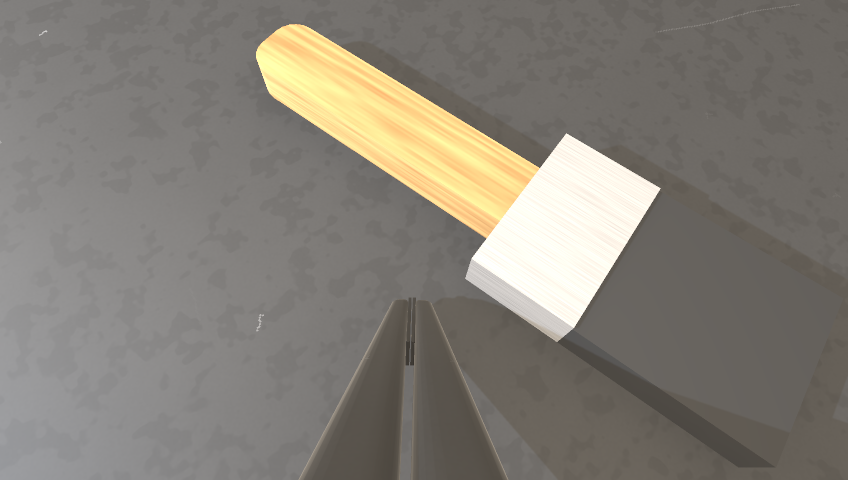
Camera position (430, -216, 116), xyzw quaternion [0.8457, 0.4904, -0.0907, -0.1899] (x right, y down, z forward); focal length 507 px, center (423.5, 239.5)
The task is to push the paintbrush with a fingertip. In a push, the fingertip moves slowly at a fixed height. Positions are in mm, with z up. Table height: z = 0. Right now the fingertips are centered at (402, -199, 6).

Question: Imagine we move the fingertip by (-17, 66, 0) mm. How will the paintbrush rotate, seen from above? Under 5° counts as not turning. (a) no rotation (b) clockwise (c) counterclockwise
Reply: b
